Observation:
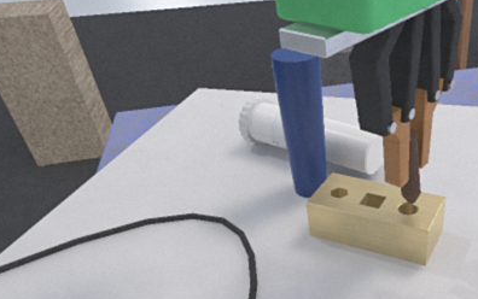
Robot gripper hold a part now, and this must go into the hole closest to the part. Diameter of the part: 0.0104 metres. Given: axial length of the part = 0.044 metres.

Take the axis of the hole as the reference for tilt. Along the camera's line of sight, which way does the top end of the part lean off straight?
Toward the camera
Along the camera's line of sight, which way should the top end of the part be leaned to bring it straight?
Away from the camera
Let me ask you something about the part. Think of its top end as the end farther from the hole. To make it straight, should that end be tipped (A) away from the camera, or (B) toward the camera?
A
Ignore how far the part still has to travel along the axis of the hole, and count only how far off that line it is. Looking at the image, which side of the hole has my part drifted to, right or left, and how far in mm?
Right, 1.9 mm
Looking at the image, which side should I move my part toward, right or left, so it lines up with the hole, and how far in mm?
Left, 1.9 mm
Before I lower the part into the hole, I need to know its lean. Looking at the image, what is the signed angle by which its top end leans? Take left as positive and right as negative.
5.5°
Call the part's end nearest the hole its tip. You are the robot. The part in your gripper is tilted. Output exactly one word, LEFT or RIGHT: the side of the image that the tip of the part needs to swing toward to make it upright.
LEFT
